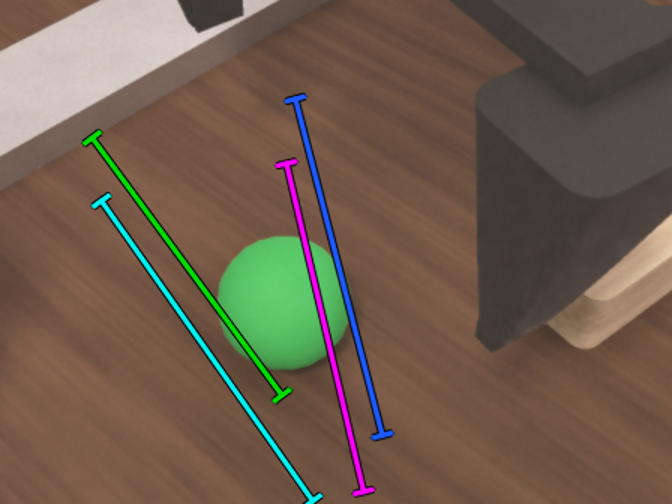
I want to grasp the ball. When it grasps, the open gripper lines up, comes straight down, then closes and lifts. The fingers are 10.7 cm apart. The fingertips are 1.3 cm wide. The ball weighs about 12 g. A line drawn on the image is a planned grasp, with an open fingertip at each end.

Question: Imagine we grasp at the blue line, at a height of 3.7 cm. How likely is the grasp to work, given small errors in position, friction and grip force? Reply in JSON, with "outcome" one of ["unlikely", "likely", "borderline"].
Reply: {"outcome": "unlikely"}
